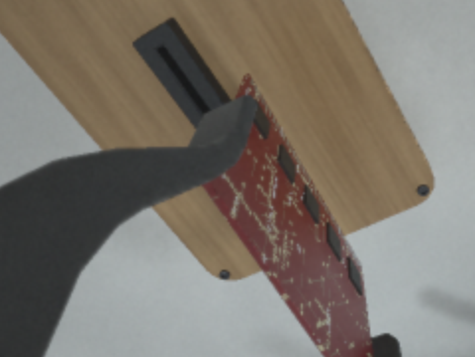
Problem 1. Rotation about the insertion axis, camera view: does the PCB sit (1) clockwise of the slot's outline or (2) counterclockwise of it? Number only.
1
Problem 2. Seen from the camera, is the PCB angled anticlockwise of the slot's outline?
No
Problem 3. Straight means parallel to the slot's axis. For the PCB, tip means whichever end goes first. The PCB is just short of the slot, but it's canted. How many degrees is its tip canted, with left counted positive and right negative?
+2°
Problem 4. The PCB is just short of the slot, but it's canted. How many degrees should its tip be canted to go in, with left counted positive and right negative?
-2°
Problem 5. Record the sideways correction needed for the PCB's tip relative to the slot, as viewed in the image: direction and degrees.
Right, 2°
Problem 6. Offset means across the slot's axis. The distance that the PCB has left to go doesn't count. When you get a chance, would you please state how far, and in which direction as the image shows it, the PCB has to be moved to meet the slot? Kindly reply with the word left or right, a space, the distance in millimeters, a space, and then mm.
left 24.2 mm
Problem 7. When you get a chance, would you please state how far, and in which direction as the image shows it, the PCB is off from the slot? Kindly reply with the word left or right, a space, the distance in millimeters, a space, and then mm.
right 24.2 mm
